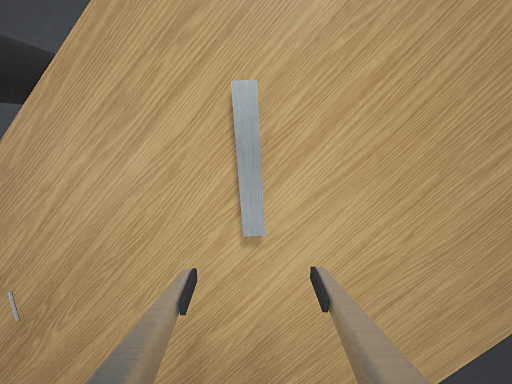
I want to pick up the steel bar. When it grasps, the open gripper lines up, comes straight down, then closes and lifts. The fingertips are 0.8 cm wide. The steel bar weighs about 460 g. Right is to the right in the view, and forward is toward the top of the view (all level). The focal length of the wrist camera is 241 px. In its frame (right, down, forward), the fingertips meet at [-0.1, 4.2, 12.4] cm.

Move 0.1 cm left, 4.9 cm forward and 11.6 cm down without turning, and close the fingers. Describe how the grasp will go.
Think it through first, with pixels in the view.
Open fingertips: [219, 151] and [282, 151]
Their height above the table: 1.0 cm
Way in: clear.
The fingers overlap it by 0.9 cm from their tips.
Width at the pads: 2.1 cm
Once gripped, the pads press on it head-on.
Weight: about 460 g
Center of mass: [249, 163], 1.1 cm horizontally from the middle of where it's gripped
The pads can hold that.
Answer: It's held firmly, and lifts cleanly.
